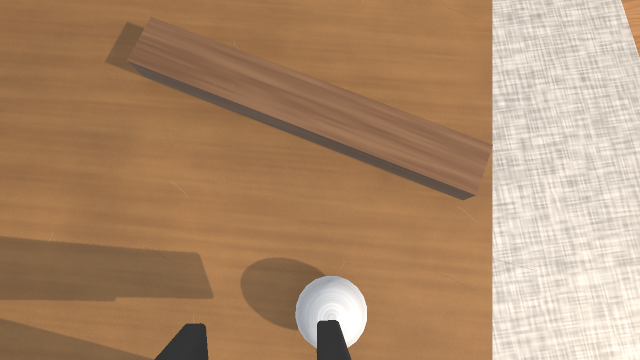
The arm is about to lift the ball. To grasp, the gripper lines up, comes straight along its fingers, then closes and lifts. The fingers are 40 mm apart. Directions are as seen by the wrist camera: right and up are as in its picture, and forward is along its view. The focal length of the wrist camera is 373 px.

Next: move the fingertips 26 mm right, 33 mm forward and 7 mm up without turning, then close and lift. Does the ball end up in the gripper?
Yes

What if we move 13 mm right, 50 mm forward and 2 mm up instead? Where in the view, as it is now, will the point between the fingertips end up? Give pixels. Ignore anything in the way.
[305, 299]

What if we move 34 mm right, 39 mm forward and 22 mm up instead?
[348, 263]

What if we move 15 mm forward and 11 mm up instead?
[268, 305]

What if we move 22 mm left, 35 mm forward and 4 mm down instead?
[226, 323]
